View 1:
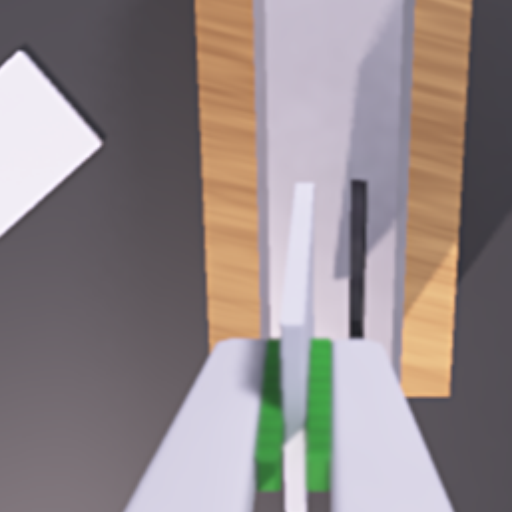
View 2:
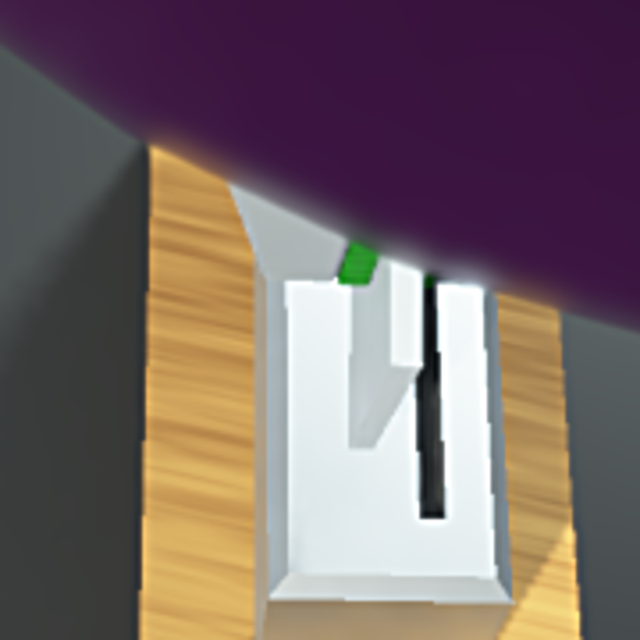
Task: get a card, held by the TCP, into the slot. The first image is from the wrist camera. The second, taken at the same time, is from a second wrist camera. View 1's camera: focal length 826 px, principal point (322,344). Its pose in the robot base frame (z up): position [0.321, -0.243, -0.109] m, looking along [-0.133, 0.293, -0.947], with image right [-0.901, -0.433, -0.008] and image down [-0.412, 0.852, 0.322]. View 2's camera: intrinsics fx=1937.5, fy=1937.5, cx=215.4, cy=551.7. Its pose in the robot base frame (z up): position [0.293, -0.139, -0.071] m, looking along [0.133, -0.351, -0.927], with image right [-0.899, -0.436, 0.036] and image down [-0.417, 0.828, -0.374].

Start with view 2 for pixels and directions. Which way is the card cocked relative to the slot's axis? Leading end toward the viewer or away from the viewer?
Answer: away

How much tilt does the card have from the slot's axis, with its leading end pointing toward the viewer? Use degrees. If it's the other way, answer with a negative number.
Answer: -14

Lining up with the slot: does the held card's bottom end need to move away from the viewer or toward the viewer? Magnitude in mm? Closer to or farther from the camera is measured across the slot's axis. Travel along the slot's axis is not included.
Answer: 0.2 mm toward

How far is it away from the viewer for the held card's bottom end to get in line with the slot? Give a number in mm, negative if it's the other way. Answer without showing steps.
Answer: -0.2

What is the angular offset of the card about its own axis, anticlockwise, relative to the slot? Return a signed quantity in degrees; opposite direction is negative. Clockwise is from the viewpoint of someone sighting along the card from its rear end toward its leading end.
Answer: 0
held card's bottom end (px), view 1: (305,270)
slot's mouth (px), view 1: (357,265)
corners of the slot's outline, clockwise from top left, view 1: (350,179), (367,179), (364,346), (348,346)
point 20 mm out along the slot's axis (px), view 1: (363,304)
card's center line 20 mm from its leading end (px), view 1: (299,358)
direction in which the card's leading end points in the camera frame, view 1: [0.02, -0.55, 0.83]
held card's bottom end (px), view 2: (361,309)
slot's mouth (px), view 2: (428,393)
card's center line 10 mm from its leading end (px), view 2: (374,277)
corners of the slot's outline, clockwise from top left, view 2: (410,273), (436,274), (446,518), (419,518)
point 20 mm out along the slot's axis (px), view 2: (462,280)
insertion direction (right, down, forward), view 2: [-0.04, 0.37, 0.93]
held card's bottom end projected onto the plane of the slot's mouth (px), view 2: (348,371)
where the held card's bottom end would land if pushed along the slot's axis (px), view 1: (308,251)

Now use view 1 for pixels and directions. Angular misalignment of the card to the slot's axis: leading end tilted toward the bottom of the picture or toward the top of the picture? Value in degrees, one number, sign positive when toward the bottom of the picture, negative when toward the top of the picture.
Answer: -15
